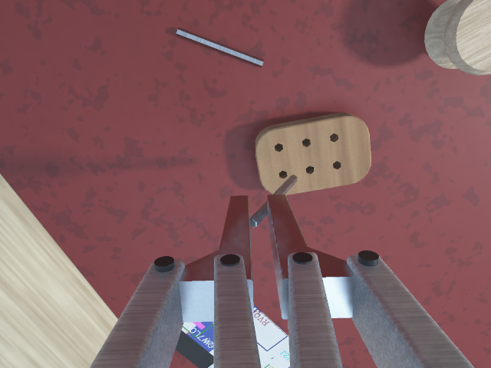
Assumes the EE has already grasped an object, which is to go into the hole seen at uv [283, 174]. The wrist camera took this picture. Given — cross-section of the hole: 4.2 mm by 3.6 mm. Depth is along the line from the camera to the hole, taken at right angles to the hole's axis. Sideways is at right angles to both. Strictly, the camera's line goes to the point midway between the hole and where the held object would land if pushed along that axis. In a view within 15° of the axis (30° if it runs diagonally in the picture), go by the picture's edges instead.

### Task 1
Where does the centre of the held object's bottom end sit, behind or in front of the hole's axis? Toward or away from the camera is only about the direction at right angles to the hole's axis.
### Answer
in front
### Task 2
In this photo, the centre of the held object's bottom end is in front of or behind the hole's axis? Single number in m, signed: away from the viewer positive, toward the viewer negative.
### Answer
-0.0029
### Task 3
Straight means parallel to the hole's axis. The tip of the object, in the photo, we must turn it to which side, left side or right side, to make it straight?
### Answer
left
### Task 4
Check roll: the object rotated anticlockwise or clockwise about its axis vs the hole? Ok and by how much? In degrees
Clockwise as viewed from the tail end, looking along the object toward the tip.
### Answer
Hard to tell from this view: somewhere between 13° clockwise and 19° anticlockwise. A closer look or another angle would help.
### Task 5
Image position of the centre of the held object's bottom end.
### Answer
(294, 178)
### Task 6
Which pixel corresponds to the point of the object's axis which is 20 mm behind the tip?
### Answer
(275, 198)
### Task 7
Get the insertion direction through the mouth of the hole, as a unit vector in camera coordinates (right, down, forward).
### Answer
[-0.01, -0.34, 0.94]
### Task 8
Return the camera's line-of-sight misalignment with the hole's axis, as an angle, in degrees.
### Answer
19°
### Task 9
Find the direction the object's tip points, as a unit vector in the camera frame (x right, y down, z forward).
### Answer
[0.46, -0.40, 0.79]
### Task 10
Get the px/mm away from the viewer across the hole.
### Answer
2.0
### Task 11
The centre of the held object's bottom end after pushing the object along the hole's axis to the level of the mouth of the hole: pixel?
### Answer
(289, 166)
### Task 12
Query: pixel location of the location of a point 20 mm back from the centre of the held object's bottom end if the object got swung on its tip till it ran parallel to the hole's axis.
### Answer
(301, 195)
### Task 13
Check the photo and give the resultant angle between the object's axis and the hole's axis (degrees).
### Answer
29°
